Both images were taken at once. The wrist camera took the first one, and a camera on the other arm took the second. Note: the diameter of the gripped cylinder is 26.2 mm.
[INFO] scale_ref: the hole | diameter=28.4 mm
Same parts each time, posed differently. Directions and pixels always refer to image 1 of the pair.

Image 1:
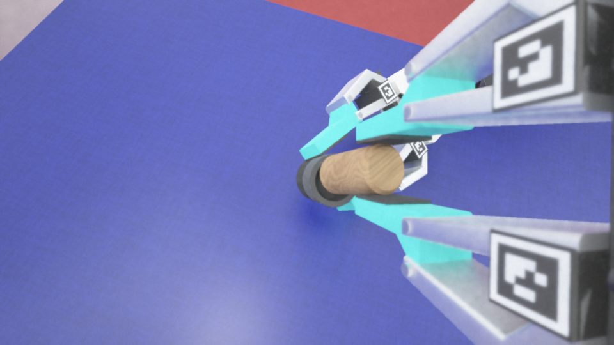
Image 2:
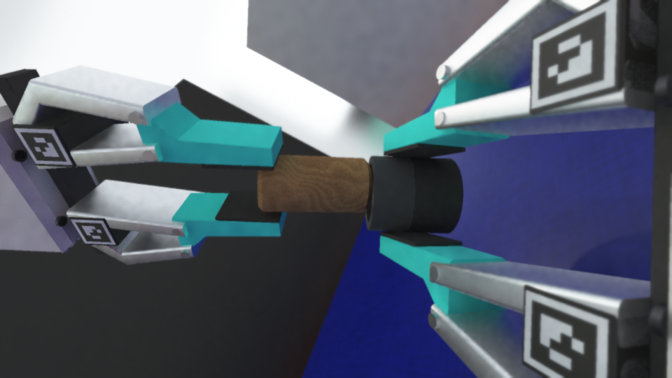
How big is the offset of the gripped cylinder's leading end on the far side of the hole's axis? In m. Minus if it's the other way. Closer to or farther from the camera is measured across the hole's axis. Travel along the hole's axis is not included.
-0.0005
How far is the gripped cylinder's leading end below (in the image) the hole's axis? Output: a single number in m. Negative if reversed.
-0.0041
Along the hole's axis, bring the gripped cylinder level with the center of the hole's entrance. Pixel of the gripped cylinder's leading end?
(335, 174)
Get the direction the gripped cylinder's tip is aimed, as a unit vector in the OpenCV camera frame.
[-0.40, 0.07, 0.91]
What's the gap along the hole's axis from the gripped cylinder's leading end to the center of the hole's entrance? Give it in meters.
0.0021 m

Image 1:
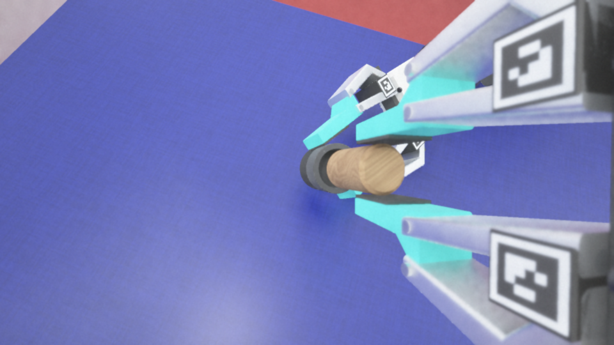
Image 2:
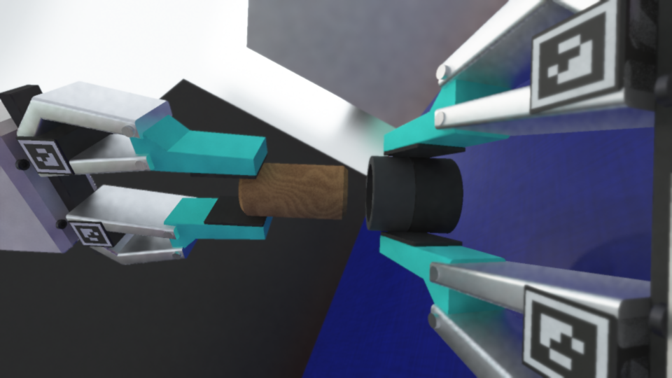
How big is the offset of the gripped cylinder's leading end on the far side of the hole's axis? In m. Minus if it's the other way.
0.0003
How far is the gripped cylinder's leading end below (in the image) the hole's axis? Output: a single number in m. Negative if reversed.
0.0004
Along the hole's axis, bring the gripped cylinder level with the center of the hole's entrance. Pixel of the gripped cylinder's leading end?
(337, 169)
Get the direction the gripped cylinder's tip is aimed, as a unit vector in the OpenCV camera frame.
[-0.26, -0.01, 0.97]
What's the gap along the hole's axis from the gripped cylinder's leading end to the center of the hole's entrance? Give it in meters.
0.0109 m

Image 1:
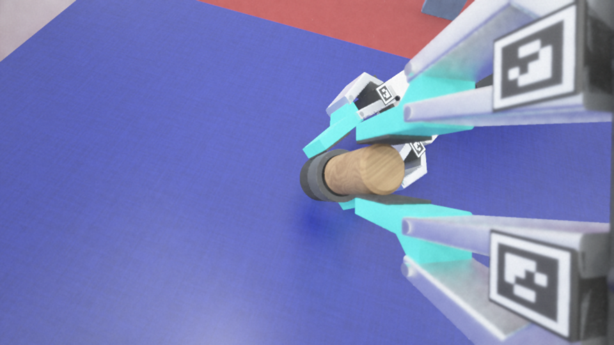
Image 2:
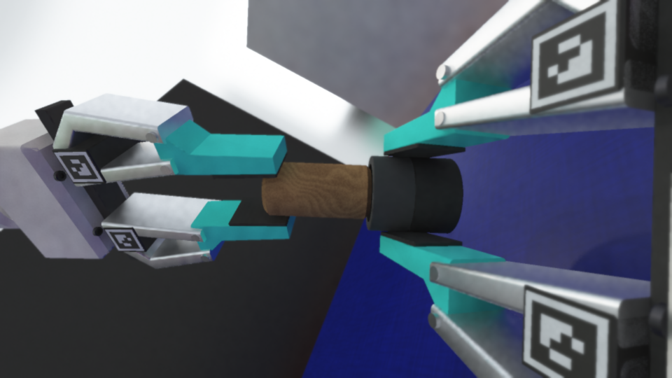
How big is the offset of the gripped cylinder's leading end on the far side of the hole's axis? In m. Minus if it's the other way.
0.0002
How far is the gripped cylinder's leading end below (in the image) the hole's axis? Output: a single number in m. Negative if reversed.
-0.0005
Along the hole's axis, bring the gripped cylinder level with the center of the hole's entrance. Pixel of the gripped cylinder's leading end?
(341, 174)
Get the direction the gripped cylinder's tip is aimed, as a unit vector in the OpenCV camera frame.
[-0.30, 0.08, 0.95]
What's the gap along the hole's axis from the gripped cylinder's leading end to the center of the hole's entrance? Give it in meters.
0.0001 m

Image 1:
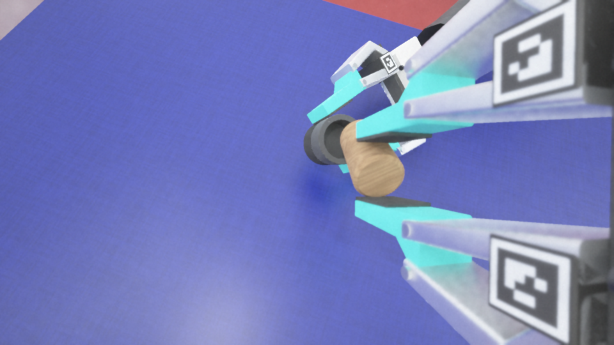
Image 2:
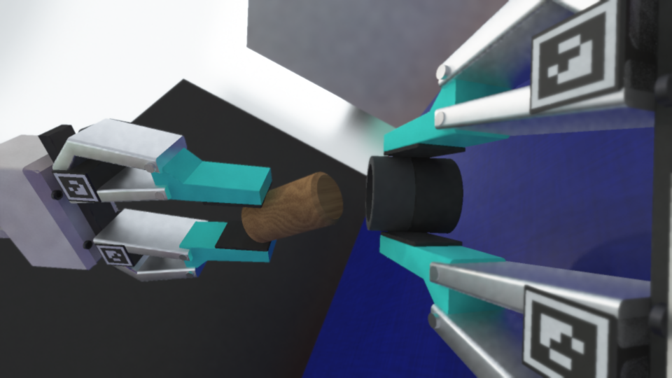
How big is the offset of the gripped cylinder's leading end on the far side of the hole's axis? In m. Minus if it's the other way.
0.0037
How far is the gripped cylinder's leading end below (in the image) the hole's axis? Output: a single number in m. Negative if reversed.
0.0013
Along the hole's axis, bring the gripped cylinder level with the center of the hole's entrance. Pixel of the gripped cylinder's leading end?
(347, 140)
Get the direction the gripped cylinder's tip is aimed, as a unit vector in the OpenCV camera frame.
[-0.02, -0.53, 0.85]
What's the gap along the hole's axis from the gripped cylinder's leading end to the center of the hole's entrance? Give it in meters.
0.0186 m

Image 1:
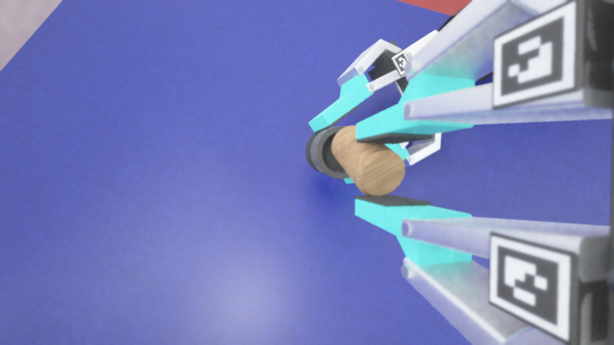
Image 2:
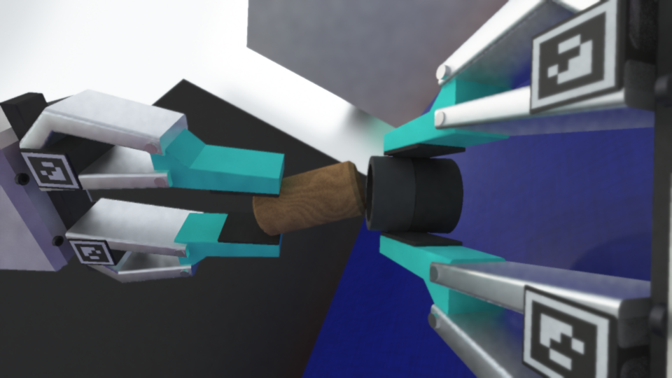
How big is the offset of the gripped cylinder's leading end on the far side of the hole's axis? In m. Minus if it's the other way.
0.0035
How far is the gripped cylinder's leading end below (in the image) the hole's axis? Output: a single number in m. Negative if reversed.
-0.0059
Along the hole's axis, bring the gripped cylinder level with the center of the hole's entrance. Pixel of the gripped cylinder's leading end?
(347, 144)
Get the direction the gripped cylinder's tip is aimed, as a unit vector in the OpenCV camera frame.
[-0.17, -0.42, 0.89]
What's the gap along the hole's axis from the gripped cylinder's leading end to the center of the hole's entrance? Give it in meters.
0.0050 m

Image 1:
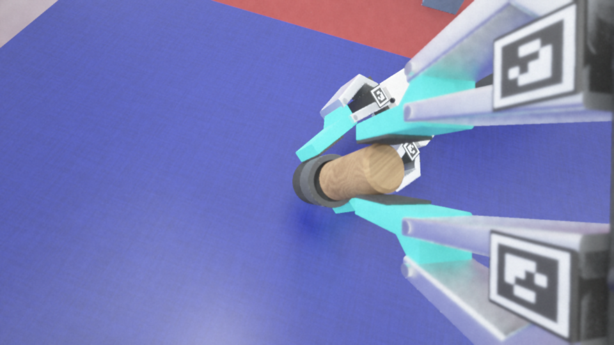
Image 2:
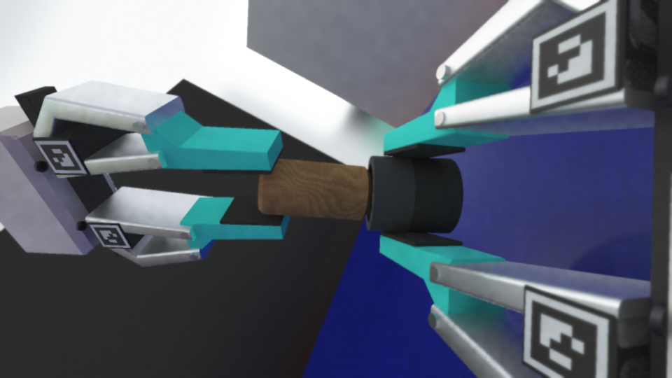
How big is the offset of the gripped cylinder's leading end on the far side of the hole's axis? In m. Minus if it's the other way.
0.0006
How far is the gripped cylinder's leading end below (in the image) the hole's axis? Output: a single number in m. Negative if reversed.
0.0000
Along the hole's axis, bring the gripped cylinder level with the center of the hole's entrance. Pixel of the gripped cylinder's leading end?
(334, 180)
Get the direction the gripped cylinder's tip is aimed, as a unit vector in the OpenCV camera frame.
[-0.41, 0.17, 0.90]
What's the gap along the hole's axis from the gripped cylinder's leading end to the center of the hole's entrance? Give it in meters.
0.0020 m
